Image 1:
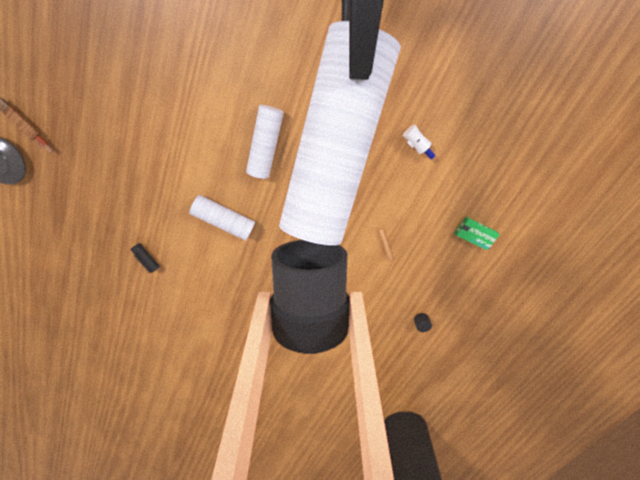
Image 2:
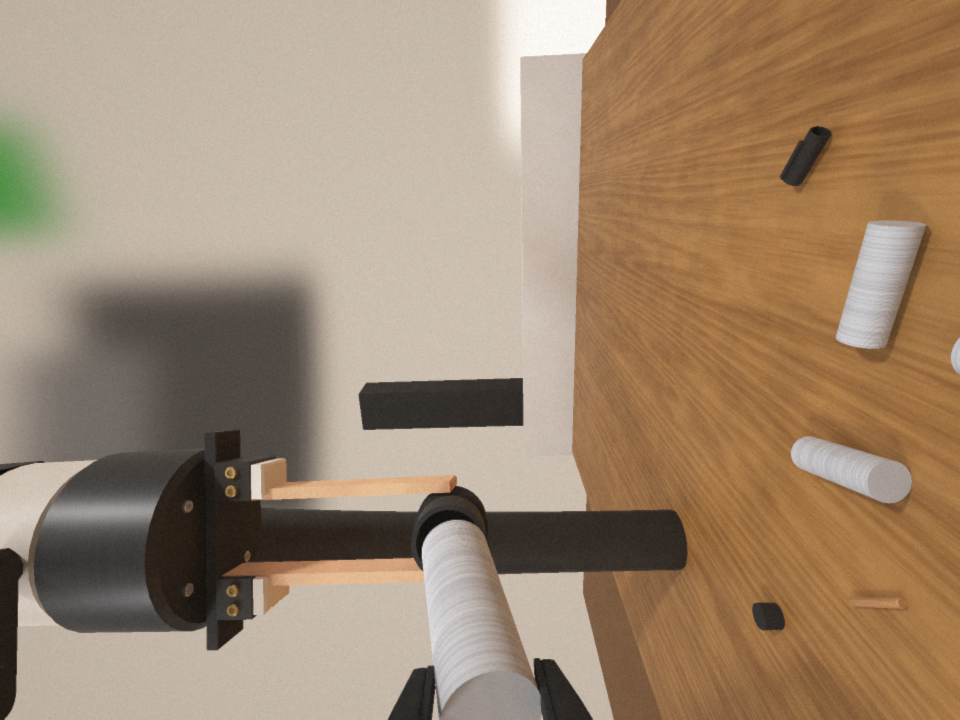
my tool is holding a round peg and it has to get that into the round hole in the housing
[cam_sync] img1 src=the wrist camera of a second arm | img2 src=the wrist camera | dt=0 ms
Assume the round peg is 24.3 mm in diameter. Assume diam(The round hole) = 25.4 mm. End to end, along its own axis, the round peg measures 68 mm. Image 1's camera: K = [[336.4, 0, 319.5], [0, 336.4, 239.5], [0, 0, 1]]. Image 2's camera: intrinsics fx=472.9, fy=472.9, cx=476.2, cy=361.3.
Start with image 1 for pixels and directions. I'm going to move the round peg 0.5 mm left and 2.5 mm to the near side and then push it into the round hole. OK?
Not yet. Tilt the round peg's rear end 15.7° left and 8.0° to the near side, pivoting on its tip. Then make that move, and push it straight in.
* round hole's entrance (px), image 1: (309, 254)
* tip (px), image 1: (310, 233)
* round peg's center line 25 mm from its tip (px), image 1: (328, 168)
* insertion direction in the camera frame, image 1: [0.00, 0.92, 0.40]
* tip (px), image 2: (454, 550)
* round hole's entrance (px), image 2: (448, 543)
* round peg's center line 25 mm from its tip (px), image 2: (464, 594)
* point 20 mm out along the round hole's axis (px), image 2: (446, 560)
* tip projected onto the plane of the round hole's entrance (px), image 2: (455, 544)
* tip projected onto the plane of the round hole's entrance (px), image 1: (310, 251)
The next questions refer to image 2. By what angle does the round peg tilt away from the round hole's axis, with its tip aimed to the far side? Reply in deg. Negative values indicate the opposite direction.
-14.0
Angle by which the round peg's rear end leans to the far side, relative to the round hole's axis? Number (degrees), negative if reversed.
+14.0
